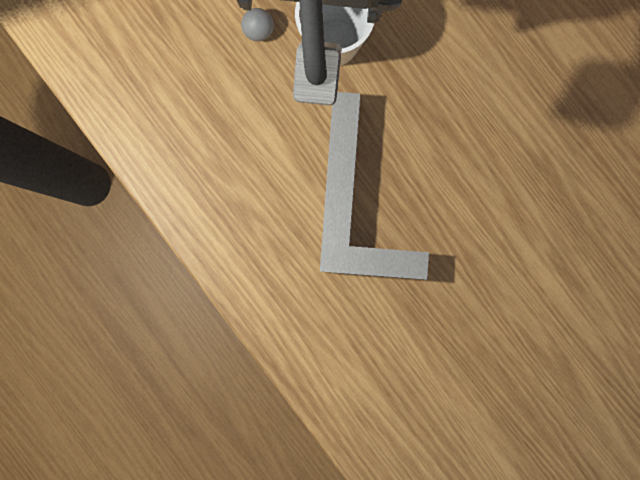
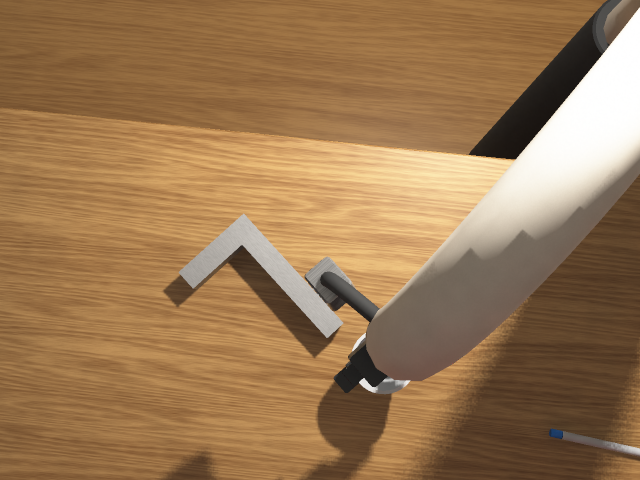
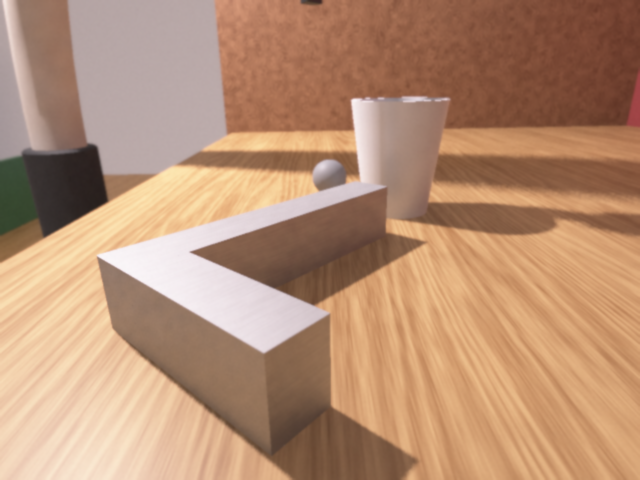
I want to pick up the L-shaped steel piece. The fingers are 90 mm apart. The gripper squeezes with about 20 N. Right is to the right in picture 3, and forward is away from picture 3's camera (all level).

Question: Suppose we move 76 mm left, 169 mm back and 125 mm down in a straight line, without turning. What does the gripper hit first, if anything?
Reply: The L-shaped steel piece
